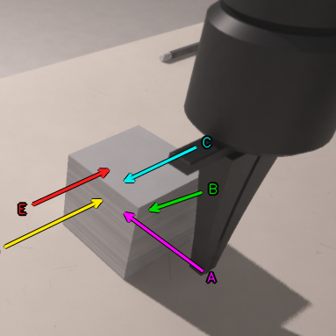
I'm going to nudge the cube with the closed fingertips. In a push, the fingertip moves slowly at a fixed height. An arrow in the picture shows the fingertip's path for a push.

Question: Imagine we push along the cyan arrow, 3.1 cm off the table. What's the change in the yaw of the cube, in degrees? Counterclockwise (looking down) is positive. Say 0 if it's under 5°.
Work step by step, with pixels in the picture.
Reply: The push goes from (195, 147) to (125, 180).
In the picture, it goes mostly left.
The center of mass is at (131, 199). Projected to the push's height, it's at (132, 195).
The push's line passes above the center of mass.
Pushing left, above the center of mass, turns it counterclockwise.
Answer: 19
